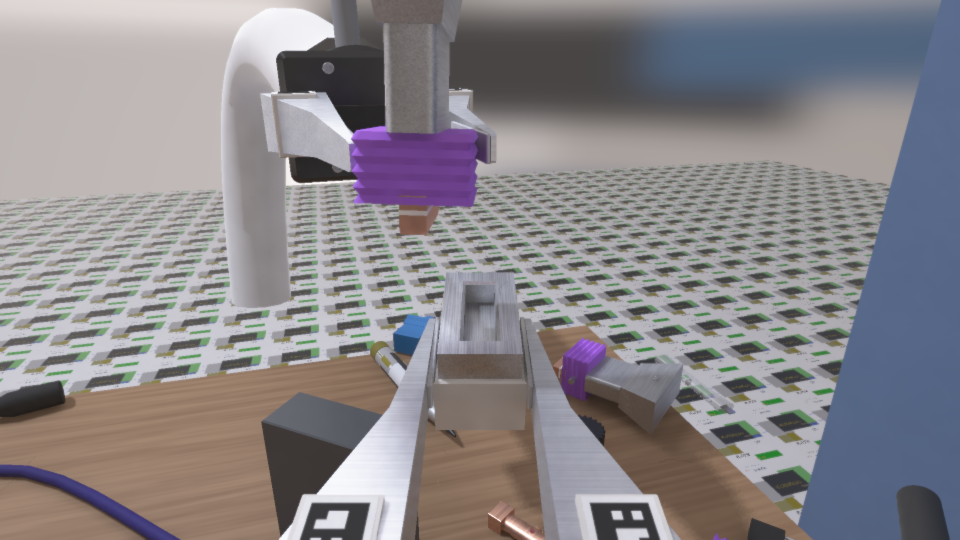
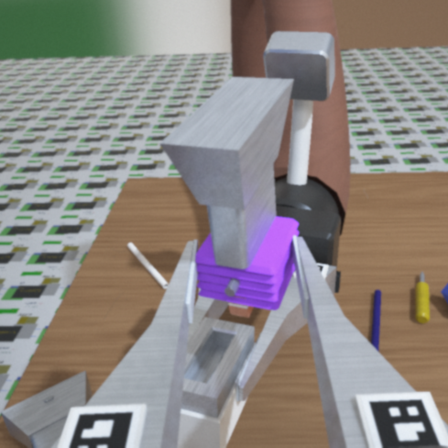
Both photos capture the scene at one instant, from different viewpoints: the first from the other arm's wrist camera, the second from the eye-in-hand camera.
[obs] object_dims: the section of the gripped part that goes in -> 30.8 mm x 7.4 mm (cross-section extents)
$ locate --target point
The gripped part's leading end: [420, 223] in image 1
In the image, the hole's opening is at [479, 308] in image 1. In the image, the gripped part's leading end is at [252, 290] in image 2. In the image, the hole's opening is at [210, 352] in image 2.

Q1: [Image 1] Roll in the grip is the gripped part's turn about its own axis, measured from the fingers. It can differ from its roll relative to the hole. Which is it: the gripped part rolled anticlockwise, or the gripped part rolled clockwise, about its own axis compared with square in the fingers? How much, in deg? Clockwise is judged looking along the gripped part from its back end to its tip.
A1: clockwise, 21 degrees
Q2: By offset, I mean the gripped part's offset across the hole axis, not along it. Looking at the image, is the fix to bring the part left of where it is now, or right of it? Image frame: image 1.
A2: The fix is to bring it right.
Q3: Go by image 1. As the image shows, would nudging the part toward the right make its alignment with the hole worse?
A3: No
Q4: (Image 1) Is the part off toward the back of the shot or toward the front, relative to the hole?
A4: Toward the front
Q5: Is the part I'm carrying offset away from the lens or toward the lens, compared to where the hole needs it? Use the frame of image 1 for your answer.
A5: It's offset toward the lens.
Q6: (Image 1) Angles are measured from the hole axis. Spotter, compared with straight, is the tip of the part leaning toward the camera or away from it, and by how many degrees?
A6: Toward the camera, 12°
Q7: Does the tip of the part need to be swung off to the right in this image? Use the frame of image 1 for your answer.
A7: Yes.
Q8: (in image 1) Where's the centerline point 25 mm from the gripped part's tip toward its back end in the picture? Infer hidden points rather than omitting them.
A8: [420, 136]
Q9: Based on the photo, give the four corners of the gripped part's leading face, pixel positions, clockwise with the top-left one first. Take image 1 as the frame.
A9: [416, 213], [438, 214], [426, 235], [400, 234]
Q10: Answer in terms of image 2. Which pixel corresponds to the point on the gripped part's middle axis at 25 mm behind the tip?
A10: [247, 240]
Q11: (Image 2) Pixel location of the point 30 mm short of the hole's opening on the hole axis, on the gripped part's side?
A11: [208, 292]
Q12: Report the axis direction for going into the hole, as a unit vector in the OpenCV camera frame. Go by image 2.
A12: [-0.01, 0.94, 0.35]
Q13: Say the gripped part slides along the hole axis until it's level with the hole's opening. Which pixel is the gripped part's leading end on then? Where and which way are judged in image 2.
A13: [251, 356]
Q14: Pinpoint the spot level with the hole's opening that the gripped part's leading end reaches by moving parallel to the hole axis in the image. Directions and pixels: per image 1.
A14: [426, 314]
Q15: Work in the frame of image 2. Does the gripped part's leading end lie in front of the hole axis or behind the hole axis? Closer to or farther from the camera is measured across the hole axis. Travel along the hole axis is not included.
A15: in front
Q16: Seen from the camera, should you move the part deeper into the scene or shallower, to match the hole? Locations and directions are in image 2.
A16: Deeper
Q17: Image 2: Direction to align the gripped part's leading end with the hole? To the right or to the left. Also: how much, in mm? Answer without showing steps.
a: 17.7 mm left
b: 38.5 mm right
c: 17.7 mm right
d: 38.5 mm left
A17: a
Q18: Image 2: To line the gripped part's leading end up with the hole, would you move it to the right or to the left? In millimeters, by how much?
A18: left, 17.7 mm
